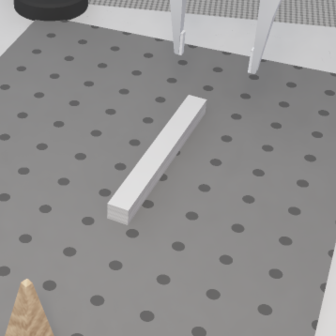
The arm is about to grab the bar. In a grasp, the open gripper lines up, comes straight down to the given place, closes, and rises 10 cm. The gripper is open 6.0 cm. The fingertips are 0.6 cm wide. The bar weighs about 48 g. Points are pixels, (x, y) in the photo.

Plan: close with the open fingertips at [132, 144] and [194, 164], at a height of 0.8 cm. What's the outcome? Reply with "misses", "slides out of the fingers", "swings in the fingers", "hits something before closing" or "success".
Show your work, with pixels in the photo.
Way in: clear.
The fingers overlap it by 0.8 cm from their tips.
Width at the pads: 1.8 cm
Once gripped, the pads press on it head-on.
Weight: about 48 g
Center of mass: [160, 154], 0.1 cm horizontally from the middle of where it's gripped
The pads can hold that.
Answer: success
